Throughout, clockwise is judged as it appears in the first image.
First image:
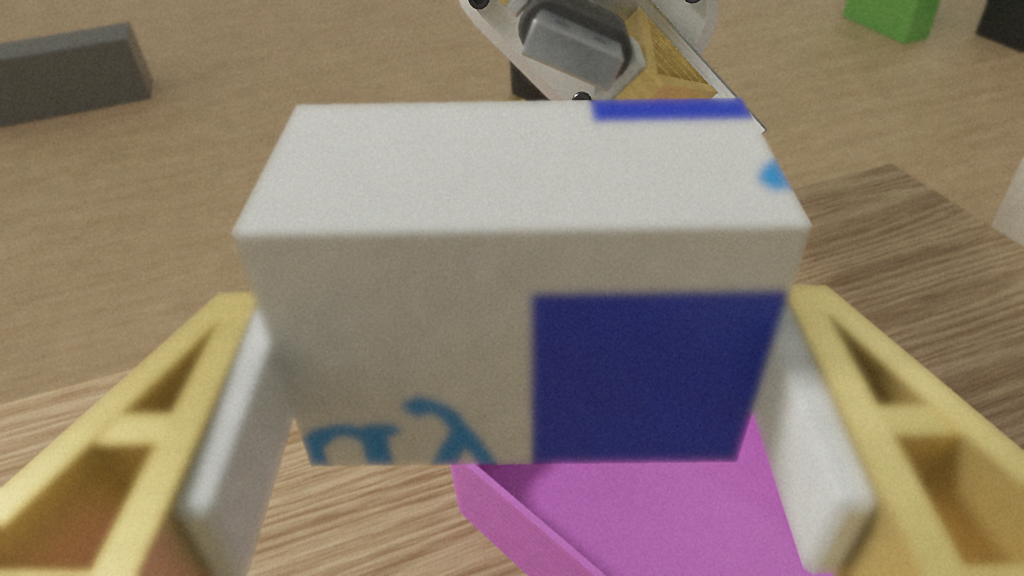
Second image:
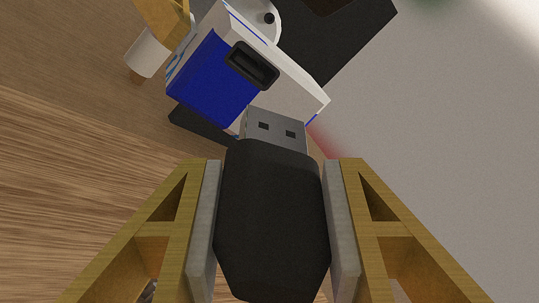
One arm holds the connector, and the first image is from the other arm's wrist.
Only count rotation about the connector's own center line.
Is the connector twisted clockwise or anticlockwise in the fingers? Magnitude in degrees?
21 degrees anticlockwise
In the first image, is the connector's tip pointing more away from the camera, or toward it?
Toward
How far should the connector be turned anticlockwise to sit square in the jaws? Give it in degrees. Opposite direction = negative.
-21
